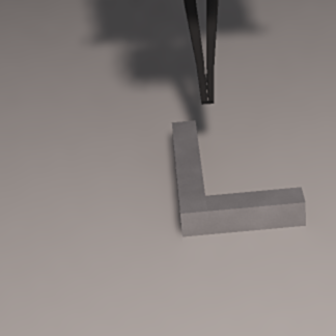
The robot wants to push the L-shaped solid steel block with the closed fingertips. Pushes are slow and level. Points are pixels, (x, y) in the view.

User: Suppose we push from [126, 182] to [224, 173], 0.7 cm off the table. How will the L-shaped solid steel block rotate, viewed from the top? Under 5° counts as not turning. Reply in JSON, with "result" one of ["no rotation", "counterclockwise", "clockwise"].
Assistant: {"result": "clockwise"}
